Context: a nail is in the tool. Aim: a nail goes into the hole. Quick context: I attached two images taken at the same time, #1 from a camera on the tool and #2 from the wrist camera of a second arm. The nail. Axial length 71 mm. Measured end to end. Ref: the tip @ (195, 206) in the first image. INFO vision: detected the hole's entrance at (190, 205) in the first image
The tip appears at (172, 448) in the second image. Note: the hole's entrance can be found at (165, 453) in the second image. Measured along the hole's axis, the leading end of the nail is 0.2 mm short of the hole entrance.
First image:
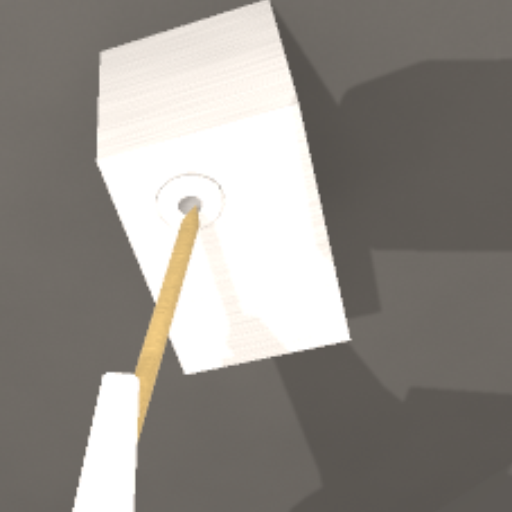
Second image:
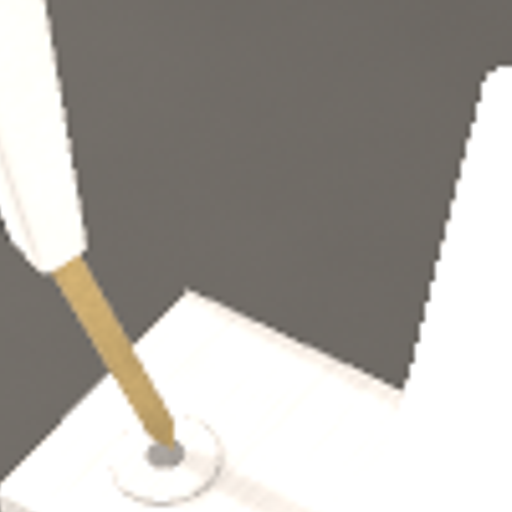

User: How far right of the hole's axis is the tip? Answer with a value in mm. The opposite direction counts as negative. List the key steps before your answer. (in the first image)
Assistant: Tip at (195, 206), hole at (190, 205)
Gap along the axis ≈ 0.2 mm
Pushed straight in, it lands at (195, 205)
Its miss has a component of 5.2 px right
Scale that way ≈ 6.79 px/mm
Offset = 5.2 / 6.79 = 0.8 mm
Answer: 0.8

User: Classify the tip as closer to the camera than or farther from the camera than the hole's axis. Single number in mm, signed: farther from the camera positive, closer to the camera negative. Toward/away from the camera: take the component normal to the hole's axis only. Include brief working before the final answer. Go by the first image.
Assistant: The first image: tip at (195, 206), hole at (190, 205)
The second image: tip at (172, 448), hole at (165, 453)
Let g be the gap along the axis, d the offset away from the first image's camera, and s the offset to the right in the first image
s ≈ 0.8 mm
In the first image it looks 0.2 mm out along the axis: 0.61 g + 0.79 d = 0.2
In the second image it looks 0.4 mm out along the axis: 0.64 g - 0.63 d + 0.44 s = 0.4
Solving: g = 0.2 mm, d = 0.1 mm
Answer: 0.1
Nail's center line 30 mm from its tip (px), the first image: (152, 352)
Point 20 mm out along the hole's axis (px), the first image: (199, 297)
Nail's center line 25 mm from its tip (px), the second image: (87, 300)
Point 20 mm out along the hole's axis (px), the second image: (141, 303)
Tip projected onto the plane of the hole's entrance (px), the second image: (173, 449)

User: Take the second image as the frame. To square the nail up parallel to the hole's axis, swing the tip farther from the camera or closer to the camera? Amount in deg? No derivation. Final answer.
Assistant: Closer, 8°

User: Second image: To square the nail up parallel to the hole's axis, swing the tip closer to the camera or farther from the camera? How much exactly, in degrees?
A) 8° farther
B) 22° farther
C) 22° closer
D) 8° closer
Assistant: D
